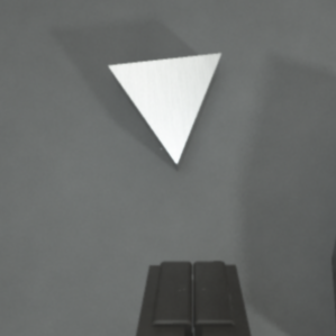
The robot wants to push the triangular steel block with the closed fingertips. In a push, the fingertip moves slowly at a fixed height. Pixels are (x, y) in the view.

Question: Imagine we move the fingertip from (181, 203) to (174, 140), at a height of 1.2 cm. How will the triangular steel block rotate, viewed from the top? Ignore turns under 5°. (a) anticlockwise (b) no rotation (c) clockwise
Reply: b
